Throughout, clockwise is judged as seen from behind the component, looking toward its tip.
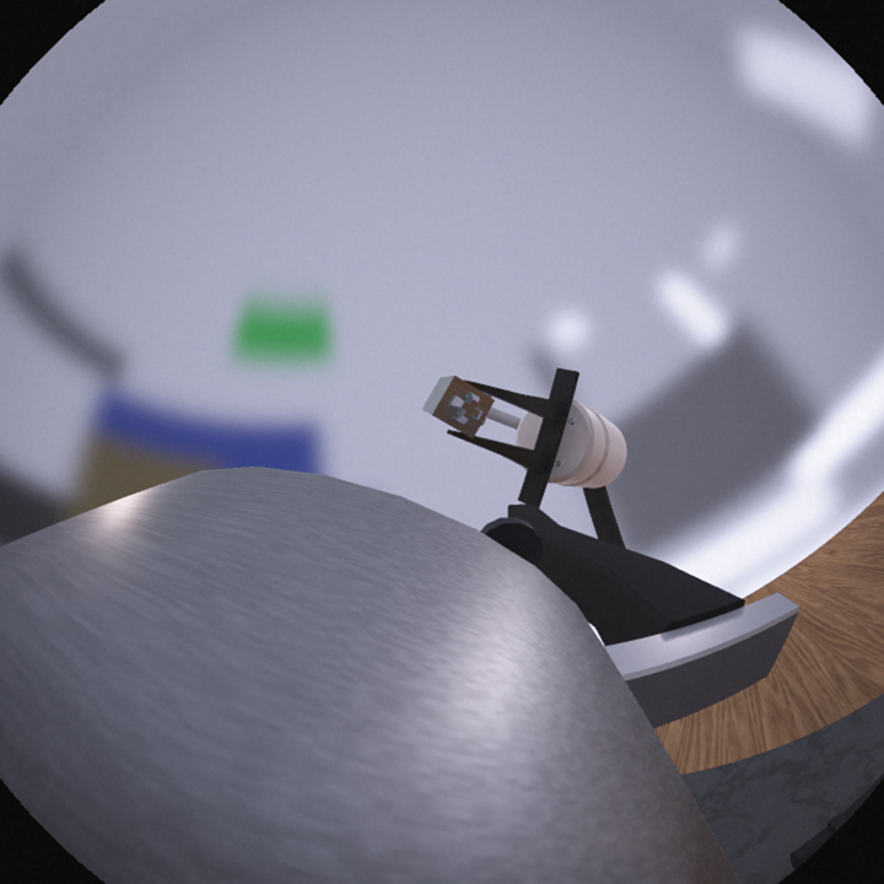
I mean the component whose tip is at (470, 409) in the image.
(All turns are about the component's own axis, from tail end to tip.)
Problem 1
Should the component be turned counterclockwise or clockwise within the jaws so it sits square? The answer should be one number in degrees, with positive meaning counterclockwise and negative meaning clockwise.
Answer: -13.7

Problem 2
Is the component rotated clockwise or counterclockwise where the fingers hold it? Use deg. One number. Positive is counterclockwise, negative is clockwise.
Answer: 13.7

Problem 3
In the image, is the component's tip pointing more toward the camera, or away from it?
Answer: Toward
